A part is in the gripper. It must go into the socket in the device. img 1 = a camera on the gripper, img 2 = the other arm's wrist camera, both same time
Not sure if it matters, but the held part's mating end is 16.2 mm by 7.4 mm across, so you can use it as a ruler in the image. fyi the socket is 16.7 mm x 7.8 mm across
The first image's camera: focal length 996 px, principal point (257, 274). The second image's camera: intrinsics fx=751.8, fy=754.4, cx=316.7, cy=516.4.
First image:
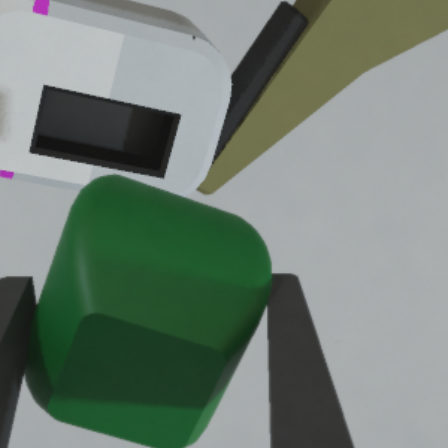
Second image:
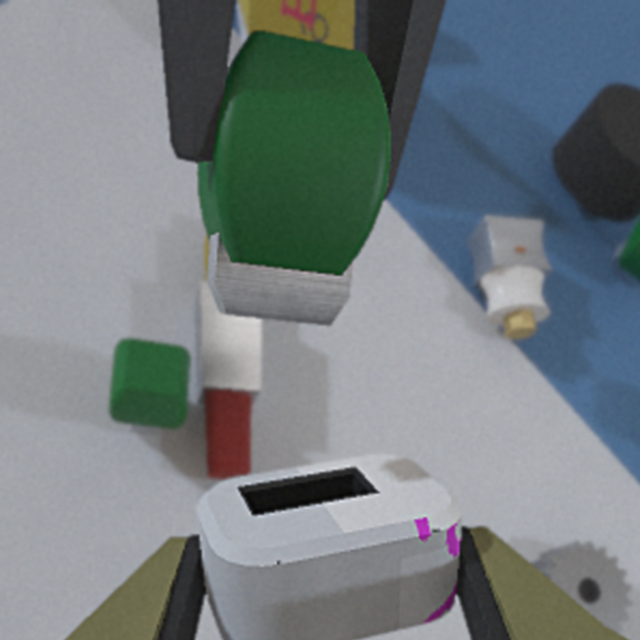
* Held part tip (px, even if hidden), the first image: (159, 215)
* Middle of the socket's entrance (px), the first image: (106, 133)
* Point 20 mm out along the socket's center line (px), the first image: (128, 191)
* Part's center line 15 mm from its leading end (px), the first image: (148, 294)
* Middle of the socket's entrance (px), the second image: (307, 489)
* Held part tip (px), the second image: (274, 319)
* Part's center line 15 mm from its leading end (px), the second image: (286, 188)
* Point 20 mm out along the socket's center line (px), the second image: (302, 348)
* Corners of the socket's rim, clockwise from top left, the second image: (242, 488), (353, 468), (373, 491), (256, 513)
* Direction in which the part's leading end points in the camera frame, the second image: [-0.11, 0.96, 0.27]
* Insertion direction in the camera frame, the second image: [0.03, 0.87, 0.49]
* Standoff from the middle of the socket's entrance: 24 mm
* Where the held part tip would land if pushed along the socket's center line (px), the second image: (284, 491)
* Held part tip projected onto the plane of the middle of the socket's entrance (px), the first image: (128, 143)
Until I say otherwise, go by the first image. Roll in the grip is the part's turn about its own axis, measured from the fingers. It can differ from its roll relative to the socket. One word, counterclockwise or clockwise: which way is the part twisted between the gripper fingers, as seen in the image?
clockwise
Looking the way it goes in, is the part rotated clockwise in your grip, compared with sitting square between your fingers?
Yes
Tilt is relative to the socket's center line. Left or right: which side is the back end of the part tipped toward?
Left
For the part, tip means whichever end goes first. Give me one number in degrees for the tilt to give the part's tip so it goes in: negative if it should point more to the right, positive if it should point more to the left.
+15.6°
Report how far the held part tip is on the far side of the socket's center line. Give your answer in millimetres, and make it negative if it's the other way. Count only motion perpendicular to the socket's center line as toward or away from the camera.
2
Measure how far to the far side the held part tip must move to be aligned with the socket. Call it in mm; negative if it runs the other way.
-2
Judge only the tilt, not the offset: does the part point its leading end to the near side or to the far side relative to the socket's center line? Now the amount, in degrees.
1.9 degrees to the near side
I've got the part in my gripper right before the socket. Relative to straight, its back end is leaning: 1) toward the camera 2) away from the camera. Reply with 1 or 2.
2
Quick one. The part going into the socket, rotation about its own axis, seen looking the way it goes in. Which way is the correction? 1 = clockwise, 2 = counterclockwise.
2
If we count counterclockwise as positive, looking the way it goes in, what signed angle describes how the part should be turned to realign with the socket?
4.0°
